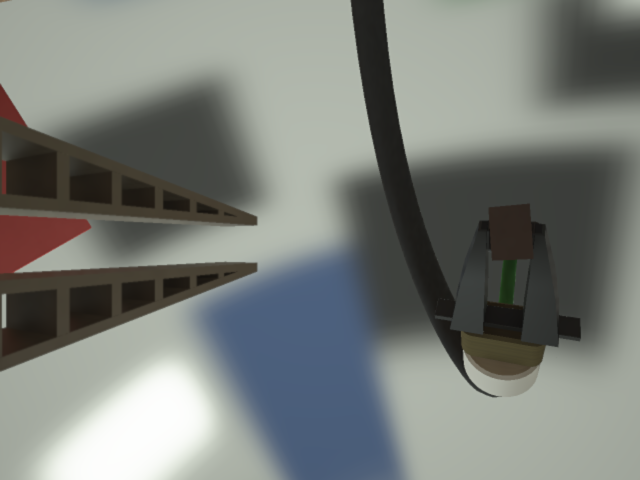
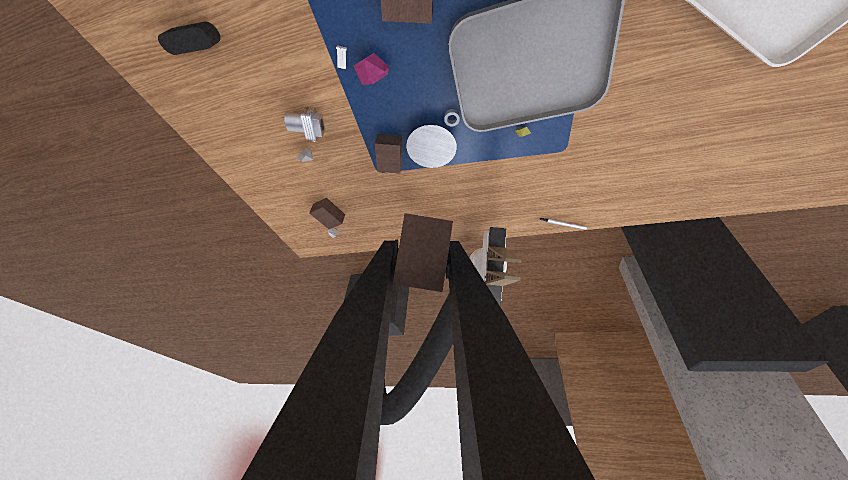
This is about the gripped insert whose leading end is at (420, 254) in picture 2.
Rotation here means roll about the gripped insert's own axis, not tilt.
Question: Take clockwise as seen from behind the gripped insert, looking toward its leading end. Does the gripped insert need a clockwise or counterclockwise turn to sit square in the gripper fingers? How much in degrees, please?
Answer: Counterclockwise, 9 degrees
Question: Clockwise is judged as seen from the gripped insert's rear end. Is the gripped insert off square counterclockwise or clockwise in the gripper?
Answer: Clockwise
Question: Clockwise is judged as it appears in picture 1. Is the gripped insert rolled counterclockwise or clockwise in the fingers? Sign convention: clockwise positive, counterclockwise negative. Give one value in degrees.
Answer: -9
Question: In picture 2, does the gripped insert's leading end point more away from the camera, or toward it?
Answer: Away
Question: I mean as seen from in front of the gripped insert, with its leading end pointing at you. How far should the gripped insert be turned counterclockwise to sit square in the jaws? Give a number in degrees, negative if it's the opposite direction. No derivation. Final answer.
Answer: -9
